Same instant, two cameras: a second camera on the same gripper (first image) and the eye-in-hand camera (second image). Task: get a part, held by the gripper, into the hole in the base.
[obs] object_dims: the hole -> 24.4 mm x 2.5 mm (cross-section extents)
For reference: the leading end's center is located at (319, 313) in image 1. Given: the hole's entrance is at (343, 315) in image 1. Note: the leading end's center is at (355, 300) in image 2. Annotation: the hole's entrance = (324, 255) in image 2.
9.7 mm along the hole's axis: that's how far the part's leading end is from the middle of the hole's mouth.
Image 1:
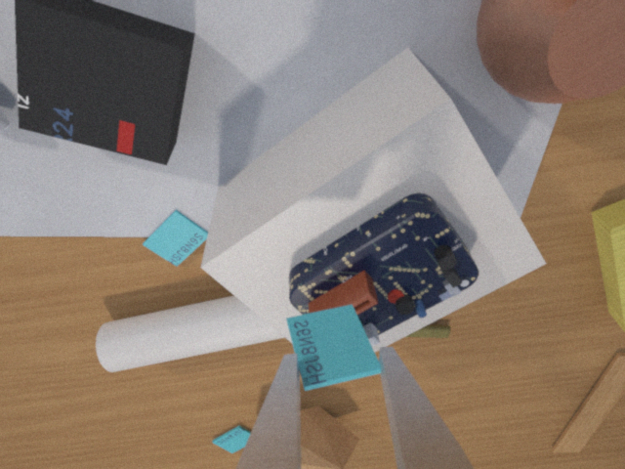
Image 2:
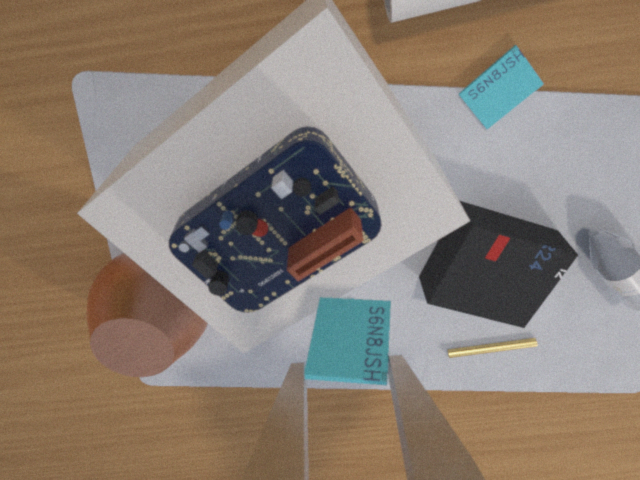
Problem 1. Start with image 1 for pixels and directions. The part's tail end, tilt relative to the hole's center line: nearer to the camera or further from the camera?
Nearer

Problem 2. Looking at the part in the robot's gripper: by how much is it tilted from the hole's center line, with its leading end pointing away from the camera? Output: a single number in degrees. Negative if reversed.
5

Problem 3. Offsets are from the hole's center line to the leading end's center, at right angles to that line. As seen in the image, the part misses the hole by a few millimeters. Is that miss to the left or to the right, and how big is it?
To the left, 8.7 mm

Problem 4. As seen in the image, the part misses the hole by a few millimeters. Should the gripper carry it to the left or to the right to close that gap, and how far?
To the right, 8.7 mm

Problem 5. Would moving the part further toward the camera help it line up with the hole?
No

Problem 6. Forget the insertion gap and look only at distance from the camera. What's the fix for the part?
Move it away from the camera.

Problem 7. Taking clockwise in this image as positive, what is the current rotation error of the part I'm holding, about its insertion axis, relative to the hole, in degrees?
+33°

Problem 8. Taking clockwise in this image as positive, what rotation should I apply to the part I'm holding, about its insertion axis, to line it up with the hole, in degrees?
-33°

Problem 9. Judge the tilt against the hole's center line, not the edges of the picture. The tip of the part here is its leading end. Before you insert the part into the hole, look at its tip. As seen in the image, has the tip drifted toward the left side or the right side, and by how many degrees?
The left side, 10 degrees

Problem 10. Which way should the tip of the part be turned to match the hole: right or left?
Right
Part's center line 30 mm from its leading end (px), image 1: (342, 374)
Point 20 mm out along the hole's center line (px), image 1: (349, 356)
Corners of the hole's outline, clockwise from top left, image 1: (316, 328), (368, 299), (371, 303), (320, 331)
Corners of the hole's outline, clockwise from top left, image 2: (294, 271), (352, 234), (356, 239), (298, 275)
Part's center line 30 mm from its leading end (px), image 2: (345, 374)
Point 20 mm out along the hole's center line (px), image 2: (326, 292)
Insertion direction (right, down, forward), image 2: [-0.02, -0.54, 0.84]
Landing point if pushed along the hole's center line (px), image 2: (353, 283)
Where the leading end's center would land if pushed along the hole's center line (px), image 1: (317, 294)

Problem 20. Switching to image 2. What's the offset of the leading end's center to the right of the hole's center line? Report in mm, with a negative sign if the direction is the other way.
9.0

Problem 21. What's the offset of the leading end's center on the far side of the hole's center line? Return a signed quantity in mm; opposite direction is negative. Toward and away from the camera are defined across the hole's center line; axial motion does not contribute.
12.7

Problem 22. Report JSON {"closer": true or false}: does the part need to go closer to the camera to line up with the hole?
{"closer": true}

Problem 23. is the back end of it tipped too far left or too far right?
left

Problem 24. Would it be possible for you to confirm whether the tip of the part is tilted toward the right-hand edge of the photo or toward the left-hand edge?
It is tilted toward the right-hand edge.
